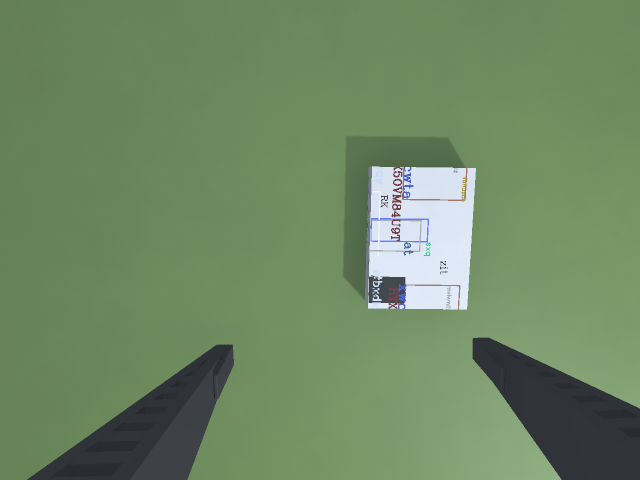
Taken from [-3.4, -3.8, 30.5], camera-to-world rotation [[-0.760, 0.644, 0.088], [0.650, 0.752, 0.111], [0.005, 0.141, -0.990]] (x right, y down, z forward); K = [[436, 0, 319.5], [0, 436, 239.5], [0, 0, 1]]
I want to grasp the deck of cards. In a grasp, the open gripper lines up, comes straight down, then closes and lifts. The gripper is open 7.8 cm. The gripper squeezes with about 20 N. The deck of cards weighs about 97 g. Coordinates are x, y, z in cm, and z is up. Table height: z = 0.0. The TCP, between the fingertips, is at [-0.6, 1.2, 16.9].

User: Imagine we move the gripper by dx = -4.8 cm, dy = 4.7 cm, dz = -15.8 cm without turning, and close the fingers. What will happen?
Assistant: A finger hits the deck of cards on the way in.

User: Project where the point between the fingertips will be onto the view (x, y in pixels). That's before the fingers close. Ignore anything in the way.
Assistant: [431, 267]

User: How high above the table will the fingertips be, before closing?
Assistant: 1.1 cm

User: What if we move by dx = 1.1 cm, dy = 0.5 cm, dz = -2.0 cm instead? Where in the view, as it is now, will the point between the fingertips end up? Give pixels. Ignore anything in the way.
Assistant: [333, 357]

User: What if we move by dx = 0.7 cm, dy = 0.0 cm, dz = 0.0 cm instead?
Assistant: [336, 364]

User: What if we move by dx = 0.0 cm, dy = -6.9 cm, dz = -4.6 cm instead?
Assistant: [236, 185]
